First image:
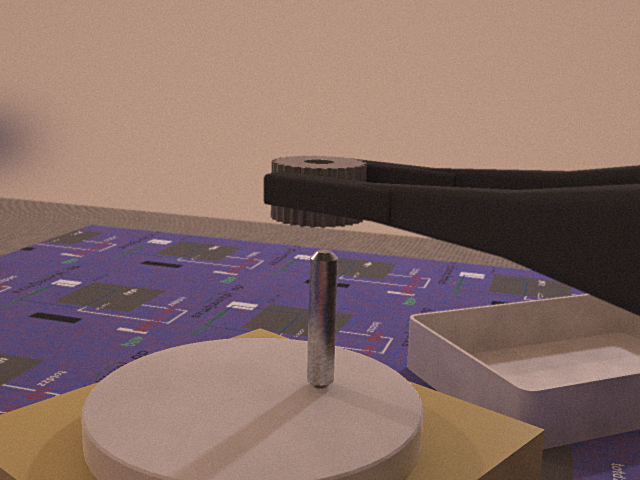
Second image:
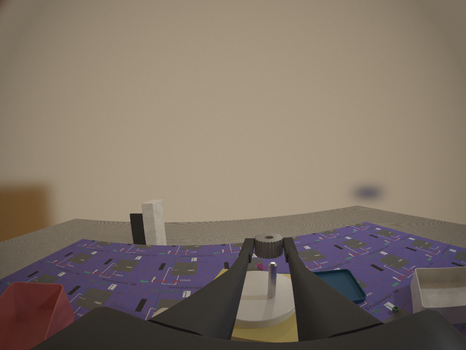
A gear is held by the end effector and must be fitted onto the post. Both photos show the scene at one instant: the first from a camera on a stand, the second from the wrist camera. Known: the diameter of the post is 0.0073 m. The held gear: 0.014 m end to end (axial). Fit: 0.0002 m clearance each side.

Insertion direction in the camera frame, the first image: [-0.03, 0.97, 0.23]
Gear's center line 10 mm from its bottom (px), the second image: (268, 242)
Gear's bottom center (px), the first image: (317, 217)
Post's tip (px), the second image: (272, 262)
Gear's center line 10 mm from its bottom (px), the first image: (318, 178)
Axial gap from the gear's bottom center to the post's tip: 9.5 mm
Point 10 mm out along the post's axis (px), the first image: (325, 213)
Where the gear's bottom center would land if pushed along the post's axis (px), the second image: (268, 263)

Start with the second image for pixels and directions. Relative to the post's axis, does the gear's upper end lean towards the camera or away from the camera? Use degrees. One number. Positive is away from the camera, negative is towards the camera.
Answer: 0
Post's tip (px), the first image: (324, 251)
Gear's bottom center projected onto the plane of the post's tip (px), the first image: (316, 254)
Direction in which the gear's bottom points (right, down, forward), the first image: [-0.03, 0.97, 0.23]
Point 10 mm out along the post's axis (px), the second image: (273, 252)

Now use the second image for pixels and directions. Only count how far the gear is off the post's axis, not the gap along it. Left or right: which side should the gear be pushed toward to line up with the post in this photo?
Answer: right

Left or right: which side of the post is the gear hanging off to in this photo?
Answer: left
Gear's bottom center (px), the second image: (268, 253)
